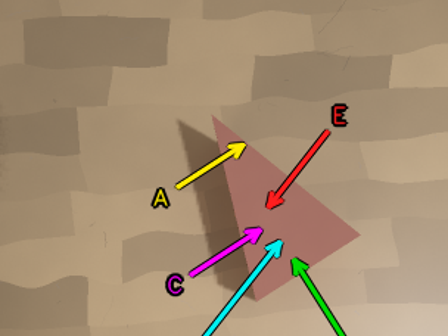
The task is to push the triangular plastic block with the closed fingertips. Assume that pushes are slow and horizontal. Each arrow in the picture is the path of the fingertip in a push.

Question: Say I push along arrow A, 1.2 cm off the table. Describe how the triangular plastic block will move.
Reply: It slides, and turns clockwise by about 30° (seen from above).

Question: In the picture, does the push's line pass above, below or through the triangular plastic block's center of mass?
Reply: Above it

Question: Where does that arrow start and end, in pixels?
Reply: From (178, 186) to (242, 145)
